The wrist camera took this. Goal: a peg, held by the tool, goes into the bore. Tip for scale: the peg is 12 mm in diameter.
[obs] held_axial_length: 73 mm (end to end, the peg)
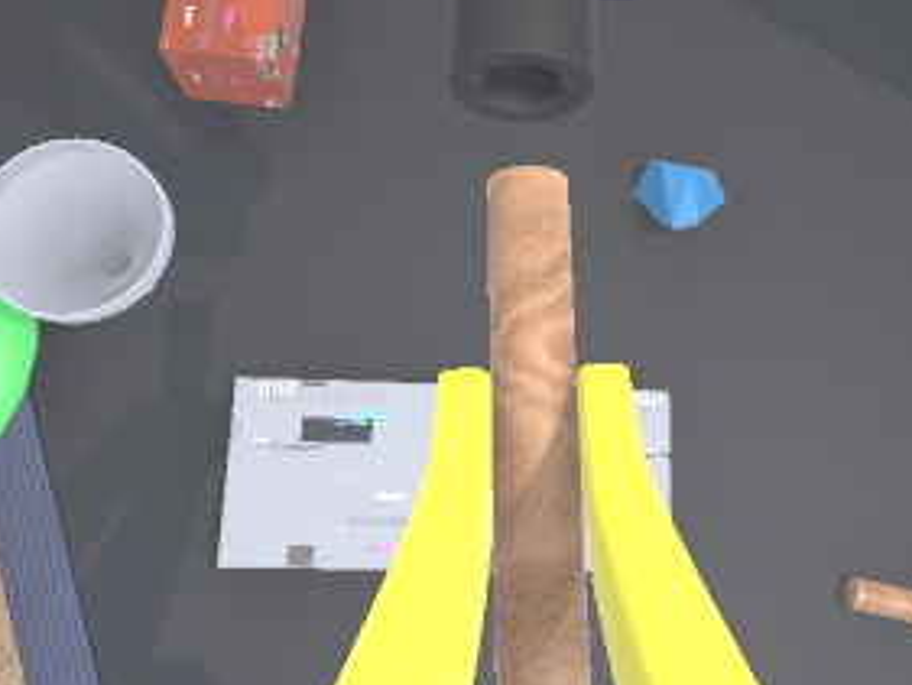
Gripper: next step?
Tilt the peg's back end 2° left, pivoting on its tip. Shift the peg 1 mm left and 2 mm away from the camera. Then push it straight in.
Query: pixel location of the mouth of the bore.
(521, 89)
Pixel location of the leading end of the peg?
(527, 182)
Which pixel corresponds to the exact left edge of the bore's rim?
(479, 88)
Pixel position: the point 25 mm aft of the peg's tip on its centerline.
(532, 345)
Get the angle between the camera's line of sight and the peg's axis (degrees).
67
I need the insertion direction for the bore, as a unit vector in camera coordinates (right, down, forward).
[0.00, -0.95, 0.33]
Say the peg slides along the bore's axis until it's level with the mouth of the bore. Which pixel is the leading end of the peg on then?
(528, 82)
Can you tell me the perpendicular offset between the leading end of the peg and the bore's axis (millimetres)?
2
